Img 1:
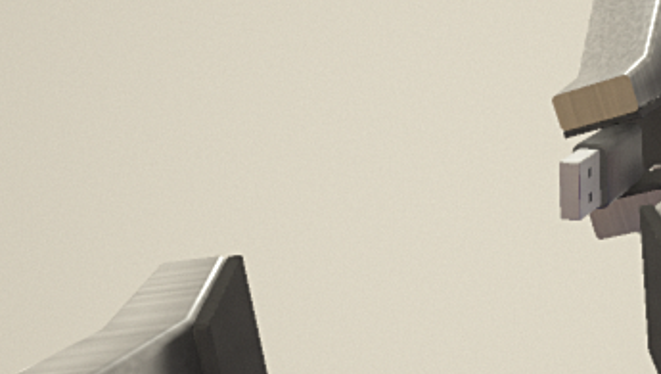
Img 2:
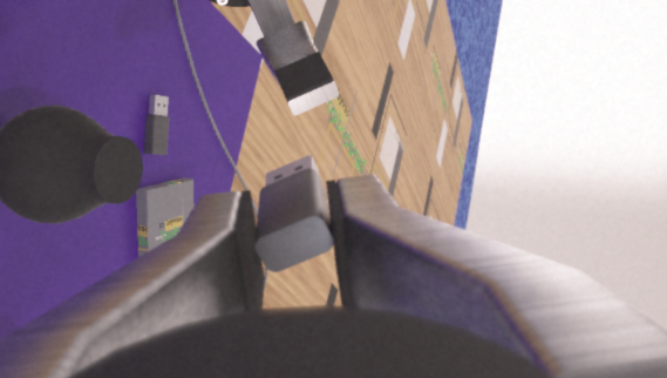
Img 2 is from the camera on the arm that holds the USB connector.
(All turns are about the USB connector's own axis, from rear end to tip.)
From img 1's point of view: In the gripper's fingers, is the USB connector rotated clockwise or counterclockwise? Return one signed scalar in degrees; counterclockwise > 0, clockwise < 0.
-17
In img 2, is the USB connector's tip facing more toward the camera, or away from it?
away
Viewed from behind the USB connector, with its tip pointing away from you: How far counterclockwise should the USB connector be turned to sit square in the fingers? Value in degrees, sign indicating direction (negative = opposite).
-17
